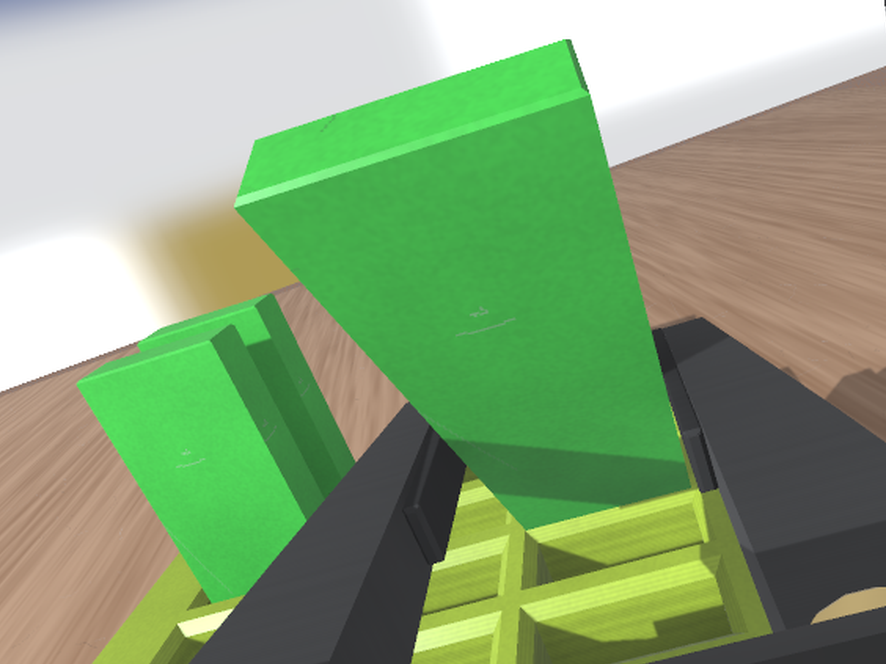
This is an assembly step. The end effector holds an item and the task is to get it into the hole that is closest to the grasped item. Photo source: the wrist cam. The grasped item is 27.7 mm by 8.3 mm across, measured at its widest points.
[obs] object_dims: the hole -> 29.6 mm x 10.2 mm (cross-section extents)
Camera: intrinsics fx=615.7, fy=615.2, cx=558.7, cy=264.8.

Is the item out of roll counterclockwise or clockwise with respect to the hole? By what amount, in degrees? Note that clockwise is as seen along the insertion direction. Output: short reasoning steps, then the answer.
Across its tip, its midline runs from (526, 505) to (681, 465)
Matched to the hole, that would run from (526, 506) to (681, 465)
So it's rolled about 0°
=> 0°
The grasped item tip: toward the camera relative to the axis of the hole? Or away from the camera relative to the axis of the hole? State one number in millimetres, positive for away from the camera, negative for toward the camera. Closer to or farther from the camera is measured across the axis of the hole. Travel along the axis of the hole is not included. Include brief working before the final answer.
Tip at (603, 485), hole at (613, 534)
Gap along the axis ≈ 12.3 mm
Pushed straight in, it lands at (623, 543)
Its miss has a component of 11.8 px toward the camera
Scale that way ≈ 4.12 px/mm
Offset = 11.8 / 4.12 = 2.9 mm
=> -2.9
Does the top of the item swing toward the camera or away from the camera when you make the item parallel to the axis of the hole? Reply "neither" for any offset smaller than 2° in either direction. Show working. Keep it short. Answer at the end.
If it were straight, the item would be seen about 54° from end-on
It's seen about 24° from end-on
Its top leans 54 - 24 = 30° toward the camera, so its tip points away from the camera
=> Away
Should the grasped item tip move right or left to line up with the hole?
Left
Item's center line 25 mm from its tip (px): (566, 417)
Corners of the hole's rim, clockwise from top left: (534, 535), (689, 493), (701, 534), (532, 578)
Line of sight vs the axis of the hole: 50°
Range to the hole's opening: 11.9 cm
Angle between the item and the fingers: 60°
